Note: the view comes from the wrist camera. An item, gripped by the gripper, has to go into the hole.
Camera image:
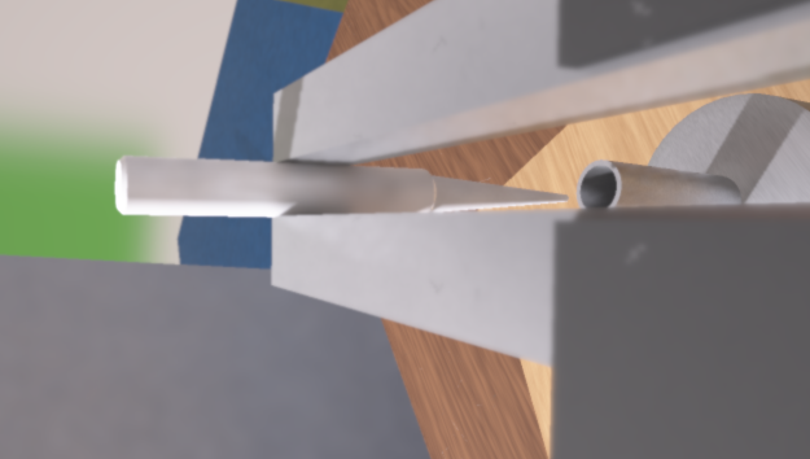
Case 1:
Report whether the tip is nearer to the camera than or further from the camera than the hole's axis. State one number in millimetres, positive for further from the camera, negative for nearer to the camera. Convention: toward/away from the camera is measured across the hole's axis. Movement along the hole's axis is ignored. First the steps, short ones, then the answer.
Tip at [566, 198], hole at [597, 188]
Gap along the axis ≈ 9.5 mm
Pushed straight in, it lands at [597, 201]
Its miss has a component of 2.0 px nearer to the camera
Scale that way ≈ 3.15 px/mm
Offset = 2.0 / 3.15 = 0.6 mm
=> -0.6
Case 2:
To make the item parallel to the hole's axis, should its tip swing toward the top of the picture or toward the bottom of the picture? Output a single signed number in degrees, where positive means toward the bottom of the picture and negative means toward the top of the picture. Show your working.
Tip at [566, 198]
50 mm back along its center line: [374, 192]
If it were straight, that would be at [375, 177]
The difference has a component of 14.9 px toward the bottom of the picture
At about 4.78 px/mm, that's 14.9 / 4.78 = 3.1 mm
Its tail end leans asin(3.1 / 50) = 4° that way, so its tip points toward the top of the picture
=> 4
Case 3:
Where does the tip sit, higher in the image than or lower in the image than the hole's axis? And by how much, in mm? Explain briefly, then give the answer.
Tip at [566, 198], hole at [597, 188]
Gap along the axis ≈ 9.5 mm
Pushed straight in, it lands at [597, 201]
Its miss has a component of 12.7 px toward the bottom of the picture
Scale that way ≈ 4.19 px/mm
Offset = 12.7 / 4.19 = 3.0 mm
=> 3.0 mm lower
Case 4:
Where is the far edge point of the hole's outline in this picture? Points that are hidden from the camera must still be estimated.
[580, 187]
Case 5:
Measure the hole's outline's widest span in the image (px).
48
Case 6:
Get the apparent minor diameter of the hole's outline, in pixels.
36
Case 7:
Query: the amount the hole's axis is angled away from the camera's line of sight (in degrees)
46
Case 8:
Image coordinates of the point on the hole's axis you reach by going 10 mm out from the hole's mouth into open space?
[564, 185]
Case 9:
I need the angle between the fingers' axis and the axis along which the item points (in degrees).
90
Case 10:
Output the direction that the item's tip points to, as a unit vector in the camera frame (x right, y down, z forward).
[0.94, 0.01, 0.33]
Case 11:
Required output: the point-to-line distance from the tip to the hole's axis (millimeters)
3.1
